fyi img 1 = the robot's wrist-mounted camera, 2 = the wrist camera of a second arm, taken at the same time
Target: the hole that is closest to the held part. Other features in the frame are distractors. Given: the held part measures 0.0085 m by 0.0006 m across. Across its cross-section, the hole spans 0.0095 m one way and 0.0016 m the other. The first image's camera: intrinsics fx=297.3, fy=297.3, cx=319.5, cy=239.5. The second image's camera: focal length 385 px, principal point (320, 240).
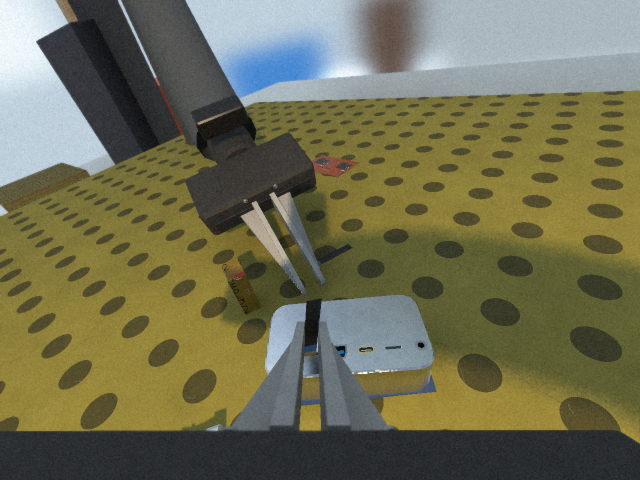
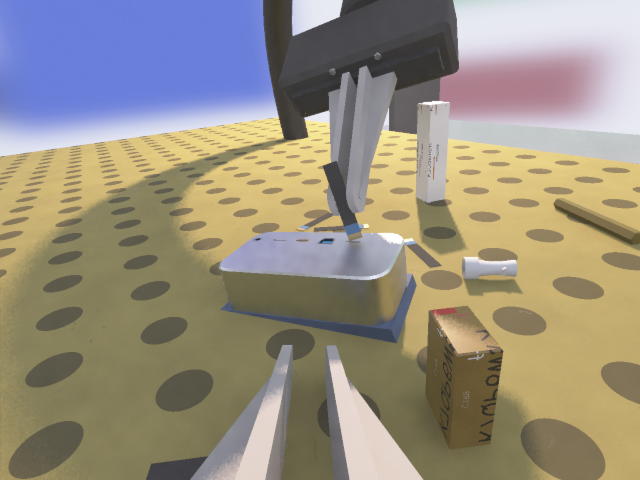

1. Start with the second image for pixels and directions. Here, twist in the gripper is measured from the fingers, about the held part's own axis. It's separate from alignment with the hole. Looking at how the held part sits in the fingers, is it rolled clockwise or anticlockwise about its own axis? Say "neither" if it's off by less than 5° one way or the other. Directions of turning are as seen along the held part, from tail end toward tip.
Anticlockwise
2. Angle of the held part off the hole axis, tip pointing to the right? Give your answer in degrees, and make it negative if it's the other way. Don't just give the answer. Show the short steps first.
Tip at (355, 239)
30 mm back along its center line: (340, 193)
If it were straight, that would be at (350, 191)
The difference has a component of 10.2 px to the left
At about 1.73 px/mm, that's 10.2 / 1.73 = 5.9 mm
Its tail end leans asin(5.9 / 30) = 11° that way, so its tip points to the right
Answer: +11
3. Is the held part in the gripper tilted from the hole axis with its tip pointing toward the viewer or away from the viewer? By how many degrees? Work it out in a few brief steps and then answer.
Tip at (355, 239)
30 mm back along its center line: (340, 193)
If it were straight, that would be at (350, 191)
The difference has a component of 0.2 px away from the viewer
At about 0.47 px/mm, that's 0.2 / 0.47 = 0.4 mm
Its tail end leans asin(0.4 / 30) = 1° that way, so its tip points toward the viewer
Answer: 1° toward
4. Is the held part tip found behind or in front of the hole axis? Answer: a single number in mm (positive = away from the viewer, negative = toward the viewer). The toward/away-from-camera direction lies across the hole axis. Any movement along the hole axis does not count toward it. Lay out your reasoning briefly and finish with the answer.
The second image: tip at (355, 239), hole at (352, 241)
The first image: tip at (309, 355), hole at (312, 353)
Let g be the gap along the axis, d the offset away from the second image's camera, and s the offset to the right in the second image
s ≈ 2.0 mm
In the second image it looks 1.2 mm out along the axis: 0.92 g + 0.39 d = 1.2
In the first image it looks -0.3 mm out along the axis: 0.54 g - 0.83 d - 0.12 s = -0.3
Solving: g = 1.0 mm, d = 0.7 mm
Answer: +0.7
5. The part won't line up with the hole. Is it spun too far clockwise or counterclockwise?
It's spun 18° too far counterclockwise.
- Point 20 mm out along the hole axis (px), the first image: (307, 334)
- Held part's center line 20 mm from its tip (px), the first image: (311, 334)
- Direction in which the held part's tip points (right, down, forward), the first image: [-0.07, 0.83, 0.56]
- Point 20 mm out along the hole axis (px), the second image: (348, 210)
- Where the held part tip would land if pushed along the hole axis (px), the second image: (356, 240)
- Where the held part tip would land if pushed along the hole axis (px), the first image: (309, 355)
